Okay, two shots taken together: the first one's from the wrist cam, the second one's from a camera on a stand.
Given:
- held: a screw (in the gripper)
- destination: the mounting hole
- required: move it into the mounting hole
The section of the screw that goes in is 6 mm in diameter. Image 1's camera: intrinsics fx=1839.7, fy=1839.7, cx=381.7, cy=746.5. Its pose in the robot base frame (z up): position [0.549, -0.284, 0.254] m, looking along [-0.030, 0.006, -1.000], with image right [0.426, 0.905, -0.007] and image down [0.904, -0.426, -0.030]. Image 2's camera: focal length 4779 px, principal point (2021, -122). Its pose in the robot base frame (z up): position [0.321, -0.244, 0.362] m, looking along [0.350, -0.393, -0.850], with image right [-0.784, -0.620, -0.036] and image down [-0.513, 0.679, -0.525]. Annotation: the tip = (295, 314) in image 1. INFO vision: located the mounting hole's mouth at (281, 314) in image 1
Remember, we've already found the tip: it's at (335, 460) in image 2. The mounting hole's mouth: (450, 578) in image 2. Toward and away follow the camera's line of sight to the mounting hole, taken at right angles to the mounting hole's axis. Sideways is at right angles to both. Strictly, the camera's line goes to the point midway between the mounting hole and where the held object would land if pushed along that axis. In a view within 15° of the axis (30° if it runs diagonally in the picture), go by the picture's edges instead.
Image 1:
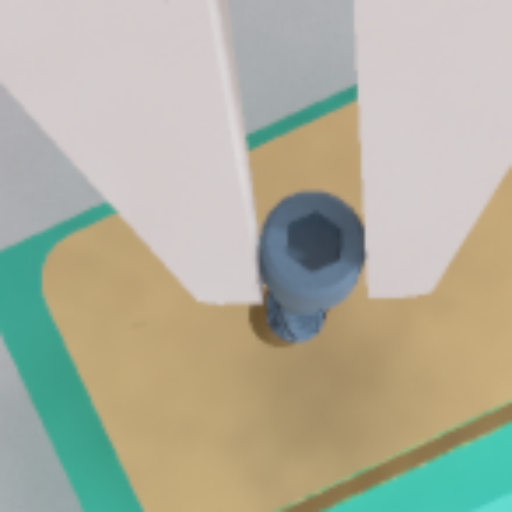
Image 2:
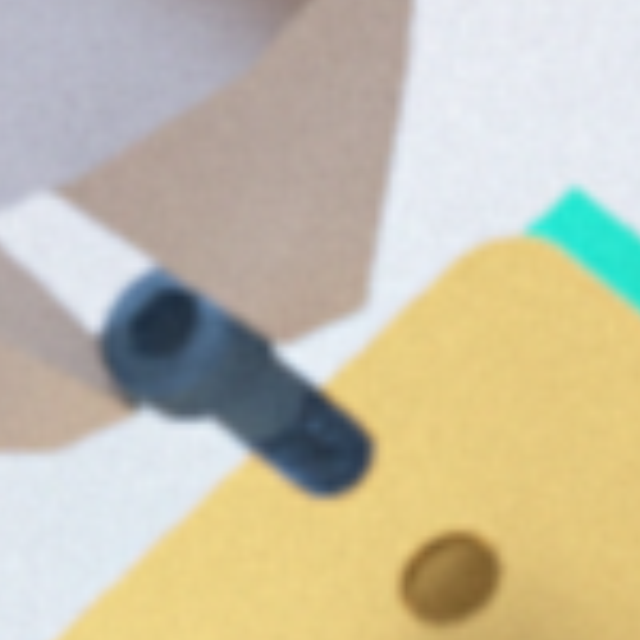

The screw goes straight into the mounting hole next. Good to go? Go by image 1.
No. Tilt the screw's upper end 7.1° to the left, pivoting on its tip. Shift the screw 2 mm to the left and 4 mm toward the top of the picture. Then push it straight in.

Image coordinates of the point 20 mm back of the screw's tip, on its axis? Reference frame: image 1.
(311, 254)

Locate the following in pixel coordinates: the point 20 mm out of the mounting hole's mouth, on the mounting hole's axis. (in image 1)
(269, 258)

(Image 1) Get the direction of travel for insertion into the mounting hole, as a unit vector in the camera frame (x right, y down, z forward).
[0.01, 0.03, 1.00]

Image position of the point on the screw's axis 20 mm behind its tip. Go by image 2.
(192, 345)

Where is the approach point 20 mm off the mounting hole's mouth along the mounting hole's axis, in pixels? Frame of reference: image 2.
(353, 456)

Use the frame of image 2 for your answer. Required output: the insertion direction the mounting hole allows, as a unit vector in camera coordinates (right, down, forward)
[0.04, 0.53, 0.85]

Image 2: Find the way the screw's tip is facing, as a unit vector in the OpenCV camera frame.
[0.15, 0.47, 0.87]

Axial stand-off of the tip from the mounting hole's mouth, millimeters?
14 mm

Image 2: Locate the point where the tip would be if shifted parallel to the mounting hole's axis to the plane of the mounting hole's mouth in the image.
(404, 546)

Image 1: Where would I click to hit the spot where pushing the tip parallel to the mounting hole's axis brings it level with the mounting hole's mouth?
(302, 349)

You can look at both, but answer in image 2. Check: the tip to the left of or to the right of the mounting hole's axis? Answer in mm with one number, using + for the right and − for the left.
-1

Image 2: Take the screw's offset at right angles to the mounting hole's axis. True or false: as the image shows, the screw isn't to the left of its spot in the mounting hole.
False
